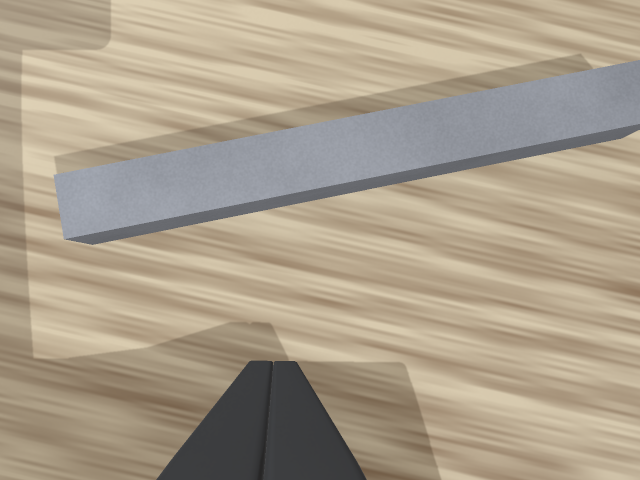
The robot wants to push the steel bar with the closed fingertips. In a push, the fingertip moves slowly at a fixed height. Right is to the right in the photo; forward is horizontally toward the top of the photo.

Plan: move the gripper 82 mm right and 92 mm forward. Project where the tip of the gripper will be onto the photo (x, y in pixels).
[563, 43]

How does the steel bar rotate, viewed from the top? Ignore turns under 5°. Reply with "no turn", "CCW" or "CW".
CCW
